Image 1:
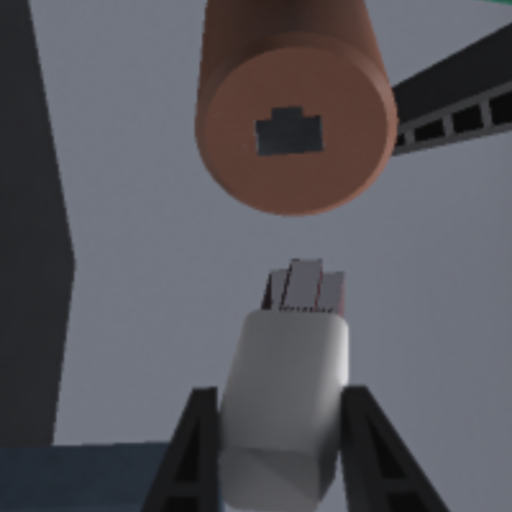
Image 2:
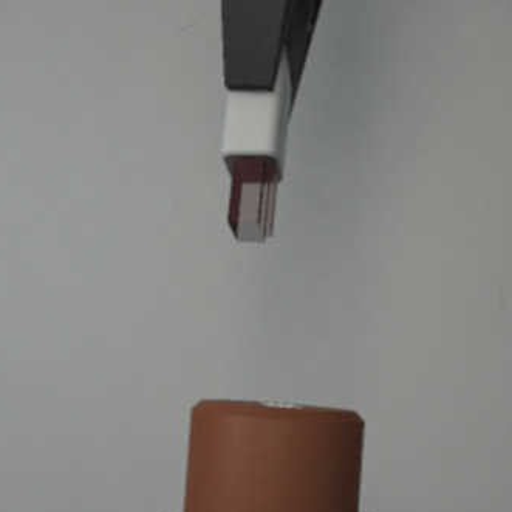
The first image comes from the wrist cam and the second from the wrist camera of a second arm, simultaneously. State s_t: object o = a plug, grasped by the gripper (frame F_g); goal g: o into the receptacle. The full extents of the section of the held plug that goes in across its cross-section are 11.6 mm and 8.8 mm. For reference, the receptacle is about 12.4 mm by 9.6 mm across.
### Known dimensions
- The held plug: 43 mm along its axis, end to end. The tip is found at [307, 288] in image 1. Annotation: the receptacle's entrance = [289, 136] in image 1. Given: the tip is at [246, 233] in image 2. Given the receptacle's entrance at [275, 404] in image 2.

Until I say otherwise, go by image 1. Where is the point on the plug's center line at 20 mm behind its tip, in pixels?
[292, 365]
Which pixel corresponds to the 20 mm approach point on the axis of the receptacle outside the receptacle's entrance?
[293, 186]
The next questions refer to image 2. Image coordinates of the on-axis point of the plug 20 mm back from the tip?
[254, 149]
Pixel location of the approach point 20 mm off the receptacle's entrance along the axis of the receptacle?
[282, 314]
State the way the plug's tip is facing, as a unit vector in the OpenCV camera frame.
[-0.10, 0.98, -0.17]
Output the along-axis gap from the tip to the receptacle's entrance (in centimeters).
3.7
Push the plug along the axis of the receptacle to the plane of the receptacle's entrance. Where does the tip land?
[234, 401]
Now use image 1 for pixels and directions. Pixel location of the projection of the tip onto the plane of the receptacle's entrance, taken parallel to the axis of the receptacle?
[297, 179]
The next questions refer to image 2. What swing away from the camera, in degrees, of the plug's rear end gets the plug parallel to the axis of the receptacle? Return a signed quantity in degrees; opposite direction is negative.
-9
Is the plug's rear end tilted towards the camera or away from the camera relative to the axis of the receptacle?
away
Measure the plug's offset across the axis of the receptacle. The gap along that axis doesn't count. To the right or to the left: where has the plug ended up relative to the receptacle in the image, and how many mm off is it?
To the left, 9 mm
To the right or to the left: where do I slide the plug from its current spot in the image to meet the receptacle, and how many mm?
To the right, 9 mm
